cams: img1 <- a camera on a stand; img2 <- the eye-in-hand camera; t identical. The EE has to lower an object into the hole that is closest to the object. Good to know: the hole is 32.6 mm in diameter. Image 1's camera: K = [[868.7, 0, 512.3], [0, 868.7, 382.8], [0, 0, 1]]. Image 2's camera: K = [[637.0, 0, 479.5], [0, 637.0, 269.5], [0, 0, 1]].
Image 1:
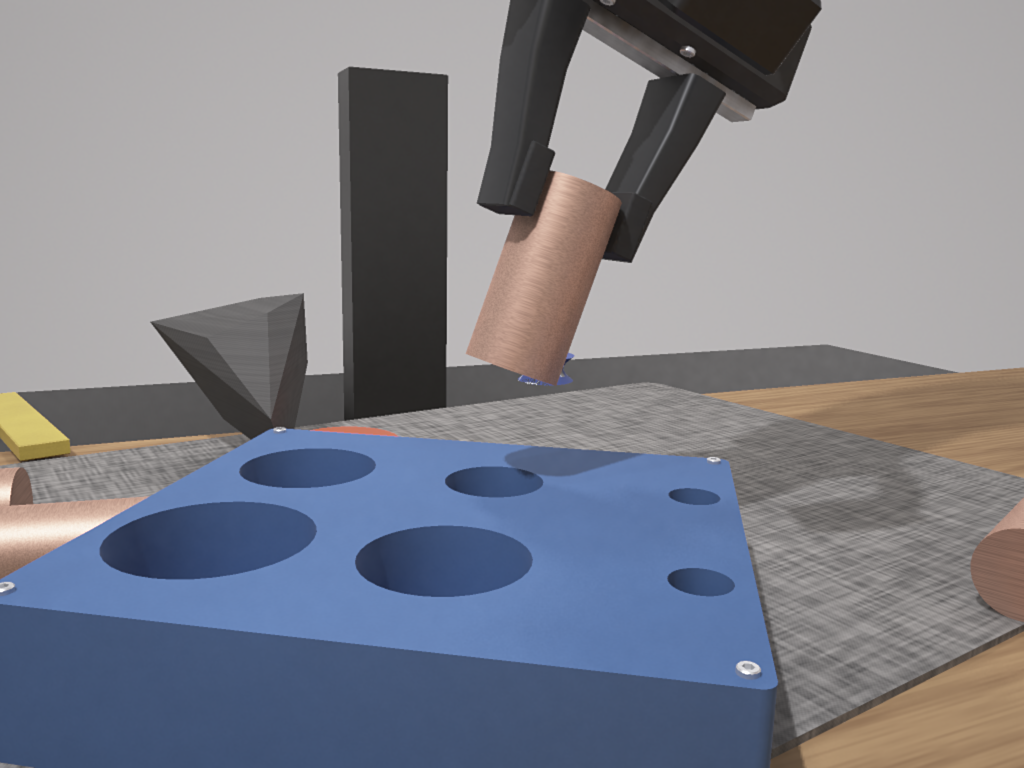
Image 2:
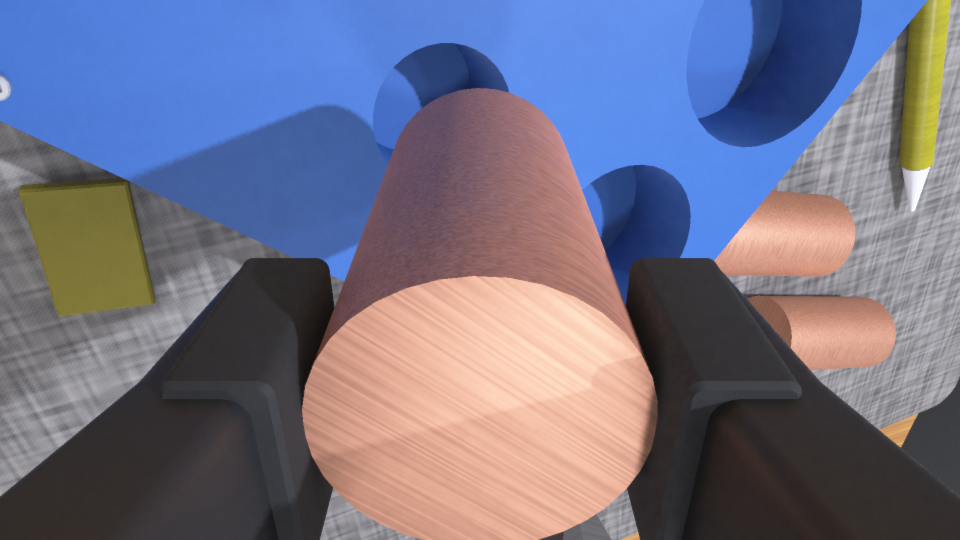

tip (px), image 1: [511, 369]
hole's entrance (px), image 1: [494, 481]
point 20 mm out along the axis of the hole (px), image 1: [495, 422]
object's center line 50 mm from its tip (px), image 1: [562, 224]
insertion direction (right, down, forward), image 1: [-0.02, 0.98, 0.20]
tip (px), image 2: [480, 179]
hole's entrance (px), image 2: [444, 118]
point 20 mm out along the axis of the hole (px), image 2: [475, 145]
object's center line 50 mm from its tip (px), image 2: [480, 348]
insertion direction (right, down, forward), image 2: [-0.35, -0.46, 0.82]
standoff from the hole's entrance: 37.0 mm
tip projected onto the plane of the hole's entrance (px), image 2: [420, 122]
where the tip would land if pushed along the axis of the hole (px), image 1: [508, 478]
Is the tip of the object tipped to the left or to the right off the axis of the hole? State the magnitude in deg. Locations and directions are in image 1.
left, 18°
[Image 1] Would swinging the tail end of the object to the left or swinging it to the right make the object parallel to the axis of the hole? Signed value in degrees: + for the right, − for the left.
-18
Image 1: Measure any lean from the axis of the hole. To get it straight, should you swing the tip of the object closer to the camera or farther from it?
farther
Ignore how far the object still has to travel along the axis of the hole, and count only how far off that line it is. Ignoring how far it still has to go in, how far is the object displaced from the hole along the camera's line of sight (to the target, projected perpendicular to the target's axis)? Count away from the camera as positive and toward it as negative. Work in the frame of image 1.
+2.8 mm
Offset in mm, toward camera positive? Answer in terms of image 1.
-2.8 mm
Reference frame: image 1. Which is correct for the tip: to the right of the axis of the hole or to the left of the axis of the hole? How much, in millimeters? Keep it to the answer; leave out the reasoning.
right, 4.8 mm
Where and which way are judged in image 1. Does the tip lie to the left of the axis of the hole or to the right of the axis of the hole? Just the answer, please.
right
